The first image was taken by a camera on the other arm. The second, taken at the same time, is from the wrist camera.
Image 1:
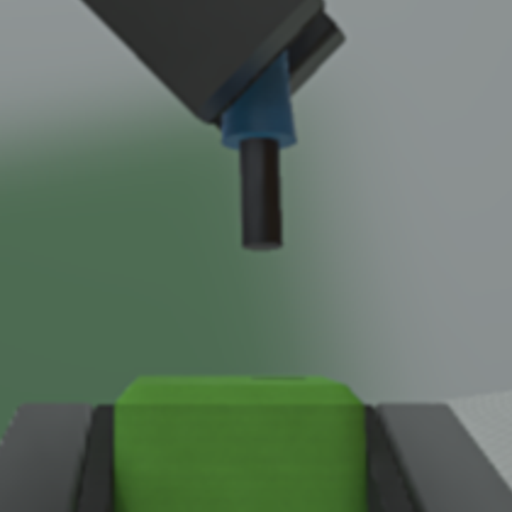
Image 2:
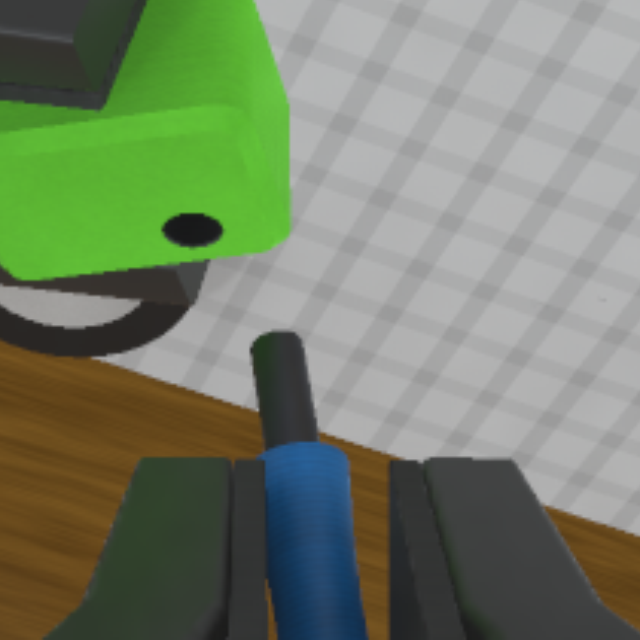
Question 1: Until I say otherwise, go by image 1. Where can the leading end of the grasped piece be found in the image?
(262, 247)

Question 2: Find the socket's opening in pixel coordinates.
(279, 378)

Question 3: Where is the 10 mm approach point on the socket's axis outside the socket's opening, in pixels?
(277, 276)

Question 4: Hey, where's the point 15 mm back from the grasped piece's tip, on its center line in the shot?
(258, 114)

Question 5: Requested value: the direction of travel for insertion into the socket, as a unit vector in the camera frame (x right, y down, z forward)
[0.00, 0.96, -0.28]

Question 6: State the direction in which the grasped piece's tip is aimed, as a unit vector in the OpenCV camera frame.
[0.01, 0.91, -0.41]

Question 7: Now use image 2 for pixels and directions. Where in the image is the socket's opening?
(192, 230)

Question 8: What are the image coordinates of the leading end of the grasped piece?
(276, 344)

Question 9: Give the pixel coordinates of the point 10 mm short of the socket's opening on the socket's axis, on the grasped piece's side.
(189, 326)

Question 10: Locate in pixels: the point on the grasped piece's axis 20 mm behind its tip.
(311, 567)

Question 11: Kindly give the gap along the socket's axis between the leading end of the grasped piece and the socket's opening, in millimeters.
13.4 mm

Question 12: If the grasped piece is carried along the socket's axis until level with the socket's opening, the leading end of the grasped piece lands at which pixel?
(275, 213)

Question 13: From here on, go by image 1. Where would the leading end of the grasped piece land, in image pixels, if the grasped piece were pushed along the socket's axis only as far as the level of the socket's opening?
(264, 375)

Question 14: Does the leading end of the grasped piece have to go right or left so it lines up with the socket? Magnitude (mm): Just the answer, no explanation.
right, 1.5 mm

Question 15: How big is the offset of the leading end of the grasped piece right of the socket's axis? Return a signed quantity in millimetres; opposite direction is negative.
-1.5

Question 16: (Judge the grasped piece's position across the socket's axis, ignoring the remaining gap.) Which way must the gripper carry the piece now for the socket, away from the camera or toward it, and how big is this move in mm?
Toward the camera, 8.0 mm.

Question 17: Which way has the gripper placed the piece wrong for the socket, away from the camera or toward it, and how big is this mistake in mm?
Away from the camera, 8.0 mm.

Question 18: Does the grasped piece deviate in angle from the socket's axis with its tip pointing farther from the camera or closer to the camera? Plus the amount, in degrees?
closer, 7.8°

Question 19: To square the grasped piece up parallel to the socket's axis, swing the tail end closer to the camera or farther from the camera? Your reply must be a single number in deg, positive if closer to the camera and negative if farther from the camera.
7.8
